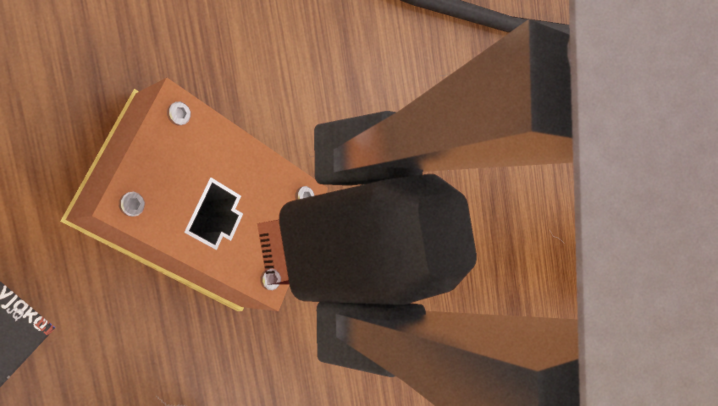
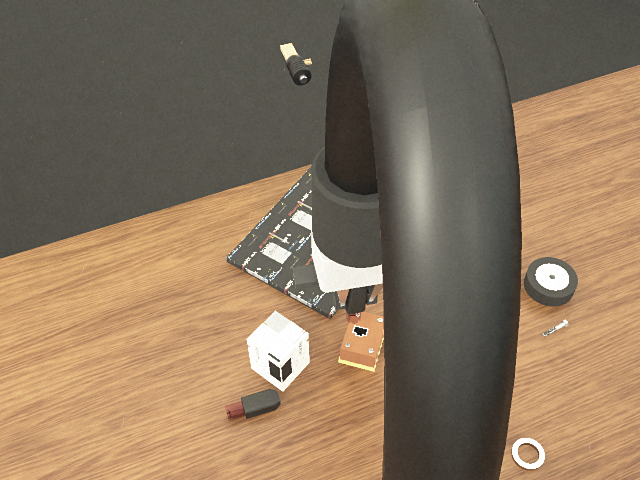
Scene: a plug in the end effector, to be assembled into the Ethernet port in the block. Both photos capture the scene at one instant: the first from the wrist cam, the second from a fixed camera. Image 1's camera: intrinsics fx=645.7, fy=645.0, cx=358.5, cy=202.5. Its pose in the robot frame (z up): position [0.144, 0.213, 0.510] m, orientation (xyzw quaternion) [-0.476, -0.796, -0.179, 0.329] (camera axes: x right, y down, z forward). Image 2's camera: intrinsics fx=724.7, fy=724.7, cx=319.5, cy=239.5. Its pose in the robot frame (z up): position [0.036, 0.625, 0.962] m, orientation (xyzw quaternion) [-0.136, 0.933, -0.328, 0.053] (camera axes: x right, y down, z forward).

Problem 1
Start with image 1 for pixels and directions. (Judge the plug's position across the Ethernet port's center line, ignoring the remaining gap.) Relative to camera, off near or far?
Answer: Far
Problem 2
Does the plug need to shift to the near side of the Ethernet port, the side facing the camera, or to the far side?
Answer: near
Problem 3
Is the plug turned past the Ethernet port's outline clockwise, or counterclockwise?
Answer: counterclockwise
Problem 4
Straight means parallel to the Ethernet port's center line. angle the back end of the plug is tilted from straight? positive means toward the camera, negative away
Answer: +5°
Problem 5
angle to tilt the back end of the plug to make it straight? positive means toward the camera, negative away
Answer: -5°
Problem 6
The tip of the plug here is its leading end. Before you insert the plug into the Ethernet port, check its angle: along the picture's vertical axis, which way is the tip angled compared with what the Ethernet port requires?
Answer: Down
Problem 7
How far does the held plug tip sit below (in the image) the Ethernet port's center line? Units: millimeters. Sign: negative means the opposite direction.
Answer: 8.3
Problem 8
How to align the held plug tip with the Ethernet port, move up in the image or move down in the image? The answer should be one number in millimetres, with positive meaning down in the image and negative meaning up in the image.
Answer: -8.3
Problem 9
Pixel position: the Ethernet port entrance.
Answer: (213,213)
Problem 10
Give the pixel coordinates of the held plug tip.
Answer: (277,251)
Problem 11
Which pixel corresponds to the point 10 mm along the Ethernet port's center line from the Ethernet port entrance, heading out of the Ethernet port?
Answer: (236,211)
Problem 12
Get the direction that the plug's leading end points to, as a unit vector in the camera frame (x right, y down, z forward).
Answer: [-0.58, 0.11, 0.81]
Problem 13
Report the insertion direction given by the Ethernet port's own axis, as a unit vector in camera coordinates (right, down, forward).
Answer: [-0.64, 0.06, 0.76]
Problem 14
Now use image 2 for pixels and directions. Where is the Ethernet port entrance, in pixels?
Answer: (360,330)
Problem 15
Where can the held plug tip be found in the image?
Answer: (353,319)
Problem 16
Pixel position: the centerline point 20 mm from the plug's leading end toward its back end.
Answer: (354,304)
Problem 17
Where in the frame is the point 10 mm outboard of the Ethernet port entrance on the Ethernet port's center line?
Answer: (360,324)
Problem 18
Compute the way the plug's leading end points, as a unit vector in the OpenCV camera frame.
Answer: [-0.04, 0.74, 0.67]
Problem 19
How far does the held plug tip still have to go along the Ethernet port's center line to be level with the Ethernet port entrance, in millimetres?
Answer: 21.9 mm
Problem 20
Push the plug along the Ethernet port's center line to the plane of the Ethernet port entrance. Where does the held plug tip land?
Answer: (352,333)
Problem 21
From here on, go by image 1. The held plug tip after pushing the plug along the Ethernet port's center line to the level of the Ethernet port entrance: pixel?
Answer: (221,251)
